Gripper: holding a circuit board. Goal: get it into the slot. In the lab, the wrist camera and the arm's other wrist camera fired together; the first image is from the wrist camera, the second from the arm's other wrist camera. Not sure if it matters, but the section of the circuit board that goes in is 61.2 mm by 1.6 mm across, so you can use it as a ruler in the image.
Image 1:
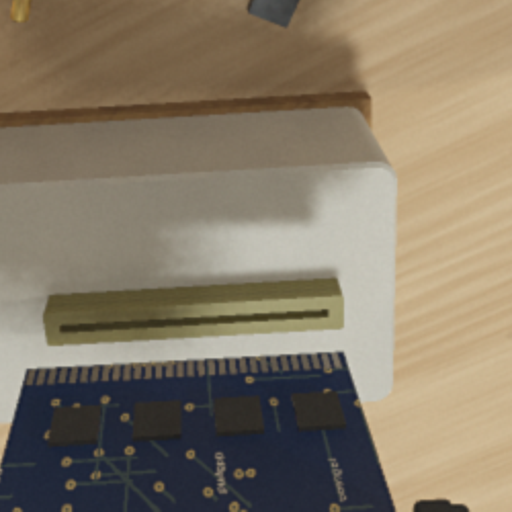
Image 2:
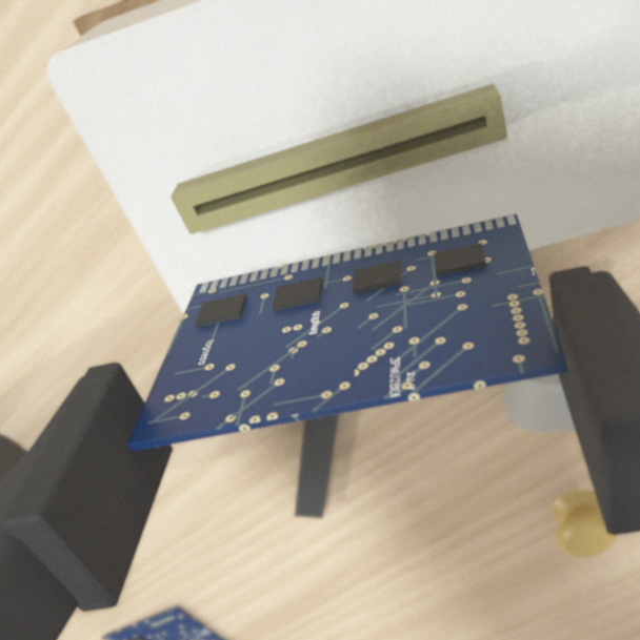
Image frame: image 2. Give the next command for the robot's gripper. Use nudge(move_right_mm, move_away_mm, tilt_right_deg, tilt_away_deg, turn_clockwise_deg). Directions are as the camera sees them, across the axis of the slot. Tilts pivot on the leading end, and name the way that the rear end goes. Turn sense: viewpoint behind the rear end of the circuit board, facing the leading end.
nudge(-3.6, -8.3, 2, -1, -3)
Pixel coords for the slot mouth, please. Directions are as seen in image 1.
(194, 321)
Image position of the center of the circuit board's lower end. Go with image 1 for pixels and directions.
(187, 362)
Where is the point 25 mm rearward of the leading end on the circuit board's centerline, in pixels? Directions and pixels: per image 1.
(190, 492)
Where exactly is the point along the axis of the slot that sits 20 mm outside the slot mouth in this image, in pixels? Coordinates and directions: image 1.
(192, 396)
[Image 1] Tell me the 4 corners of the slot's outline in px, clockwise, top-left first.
(60, 325), (326, 309), (327, 317), (62, 333)
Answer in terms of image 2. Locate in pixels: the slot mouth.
(335, 167)
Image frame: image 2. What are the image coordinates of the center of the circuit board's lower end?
(352, 253)
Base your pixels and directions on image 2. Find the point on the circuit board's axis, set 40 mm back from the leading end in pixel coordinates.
(339, 388)
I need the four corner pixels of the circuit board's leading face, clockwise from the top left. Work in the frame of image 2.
(201, 282), (510, 214), (512, 222), (205, 289)
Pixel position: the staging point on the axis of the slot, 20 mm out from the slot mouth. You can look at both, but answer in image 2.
(333, 208)
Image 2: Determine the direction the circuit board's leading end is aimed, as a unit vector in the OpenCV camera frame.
[0.00, -0.64, 0.77]
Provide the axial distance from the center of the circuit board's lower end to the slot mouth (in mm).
20.6 mm
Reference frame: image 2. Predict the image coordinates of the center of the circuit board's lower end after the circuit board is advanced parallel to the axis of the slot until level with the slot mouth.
(352, 207)
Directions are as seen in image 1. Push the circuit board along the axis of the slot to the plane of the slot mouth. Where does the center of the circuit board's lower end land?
(189, 288)
